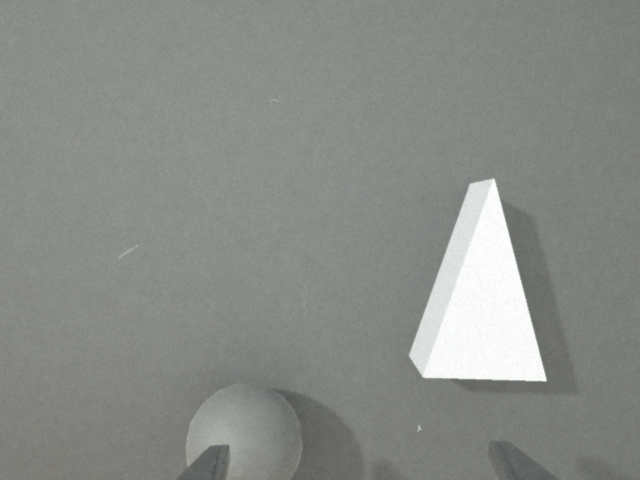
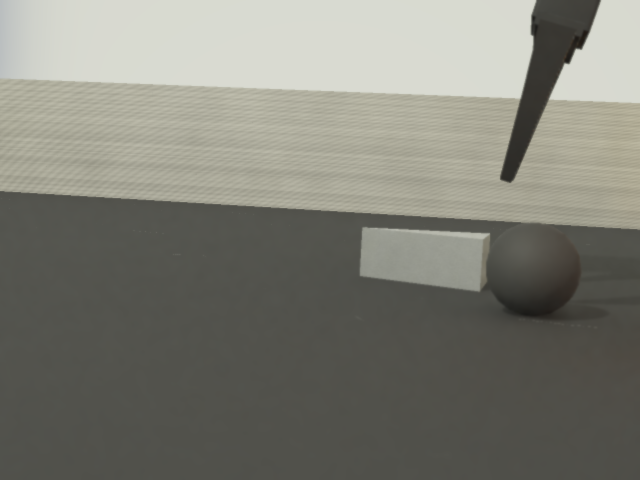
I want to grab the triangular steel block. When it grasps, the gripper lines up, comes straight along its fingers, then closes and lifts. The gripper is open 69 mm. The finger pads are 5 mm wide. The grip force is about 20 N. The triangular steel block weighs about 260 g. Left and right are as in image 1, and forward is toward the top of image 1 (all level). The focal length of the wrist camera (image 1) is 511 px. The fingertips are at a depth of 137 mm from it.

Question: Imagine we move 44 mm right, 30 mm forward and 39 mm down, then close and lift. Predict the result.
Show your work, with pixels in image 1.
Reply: Open fingertips: [376, 312] and [578, 309]
Their height above the table: 16 mm
Way in: clear.
The fingers overlap it by 11 mm from their tips.
Width at the pads: 29 mm
Once gripped, the pads press on it about 20° from head-on.
Weight: about 260 g
Center of mass: [475, 306]
The pads can hold that.
Answer: It's held firmly, and lifts cleanly.

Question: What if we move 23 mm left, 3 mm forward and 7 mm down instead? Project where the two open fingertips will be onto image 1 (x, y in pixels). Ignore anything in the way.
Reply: [152, 428] and [397, 425]

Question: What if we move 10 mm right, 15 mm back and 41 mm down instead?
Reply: [279, 439] and [476, 436]

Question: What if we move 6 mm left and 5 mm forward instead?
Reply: [207, 433] and [465, 429]

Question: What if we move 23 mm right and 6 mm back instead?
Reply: [316, 472] and [572, 468]

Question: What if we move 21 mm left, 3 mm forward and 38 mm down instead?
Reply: [188, 393] and [391, 390]
